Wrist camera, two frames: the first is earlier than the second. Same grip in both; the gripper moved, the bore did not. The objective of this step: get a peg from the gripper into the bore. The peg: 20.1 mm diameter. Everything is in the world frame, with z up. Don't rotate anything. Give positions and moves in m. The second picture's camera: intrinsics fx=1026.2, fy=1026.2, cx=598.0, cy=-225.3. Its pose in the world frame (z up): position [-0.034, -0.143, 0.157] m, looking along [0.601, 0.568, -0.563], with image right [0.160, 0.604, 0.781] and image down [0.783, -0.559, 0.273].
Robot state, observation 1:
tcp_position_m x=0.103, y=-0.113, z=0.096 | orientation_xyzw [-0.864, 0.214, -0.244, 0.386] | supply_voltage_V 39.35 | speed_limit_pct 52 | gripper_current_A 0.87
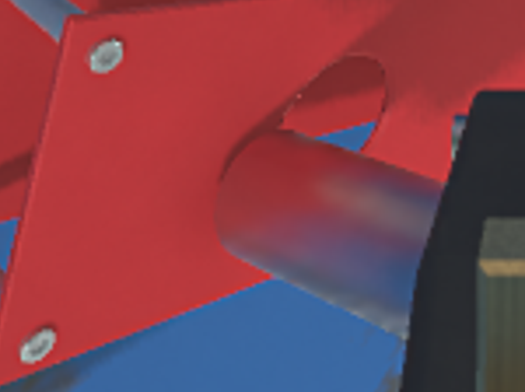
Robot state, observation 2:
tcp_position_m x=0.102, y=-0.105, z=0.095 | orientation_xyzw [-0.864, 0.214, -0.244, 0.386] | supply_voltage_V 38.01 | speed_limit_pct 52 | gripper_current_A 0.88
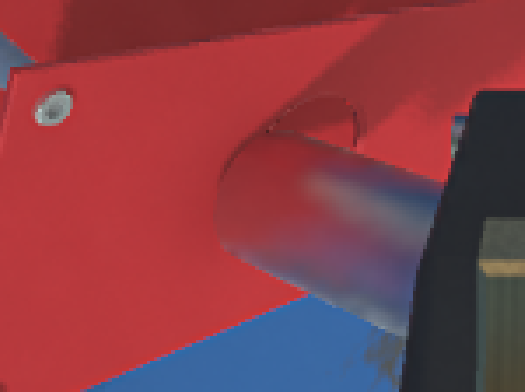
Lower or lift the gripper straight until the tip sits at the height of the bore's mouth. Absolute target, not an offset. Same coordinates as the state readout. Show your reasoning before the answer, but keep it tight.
Now at x=0.102, y=-0.105, z=0.095
Move by x=0.000, y=0.000, z=-0.002
x: 0.102 + 0.000 = 0.102
y: -0.105 + 0.000 = -0.105
z: 0.095 - 0.002 = 0.093
Final answer: x=0.102, y=-0.105, z=0.093
